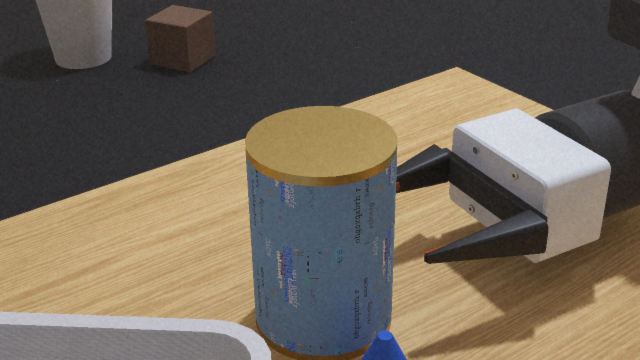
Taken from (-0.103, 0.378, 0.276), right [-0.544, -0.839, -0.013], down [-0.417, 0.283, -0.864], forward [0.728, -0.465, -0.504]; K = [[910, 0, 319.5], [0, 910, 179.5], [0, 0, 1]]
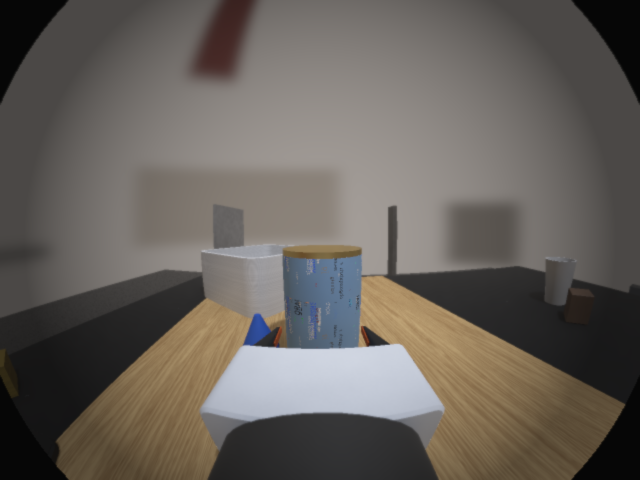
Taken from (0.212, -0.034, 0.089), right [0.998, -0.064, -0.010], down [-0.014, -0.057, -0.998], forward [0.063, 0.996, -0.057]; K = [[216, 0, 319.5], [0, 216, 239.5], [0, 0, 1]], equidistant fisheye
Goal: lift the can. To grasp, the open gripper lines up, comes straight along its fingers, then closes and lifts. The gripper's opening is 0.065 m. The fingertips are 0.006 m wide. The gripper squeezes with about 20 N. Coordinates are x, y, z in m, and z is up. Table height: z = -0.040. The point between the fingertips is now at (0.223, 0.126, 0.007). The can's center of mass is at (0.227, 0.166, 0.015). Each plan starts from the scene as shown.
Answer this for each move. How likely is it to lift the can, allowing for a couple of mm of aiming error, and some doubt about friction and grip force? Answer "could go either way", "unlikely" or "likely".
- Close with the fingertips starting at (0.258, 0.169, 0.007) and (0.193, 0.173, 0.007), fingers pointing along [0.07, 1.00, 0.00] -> unlikely
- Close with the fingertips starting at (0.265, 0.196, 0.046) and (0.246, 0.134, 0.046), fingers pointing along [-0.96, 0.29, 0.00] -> unlikely
